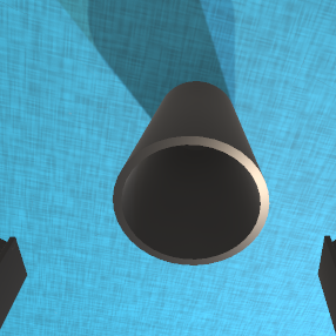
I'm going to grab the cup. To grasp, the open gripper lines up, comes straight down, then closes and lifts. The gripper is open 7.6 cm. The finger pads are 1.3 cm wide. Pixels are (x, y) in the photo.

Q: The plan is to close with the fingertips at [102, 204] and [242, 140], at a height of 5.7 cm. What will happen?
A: A finger hits the cup on the way in.
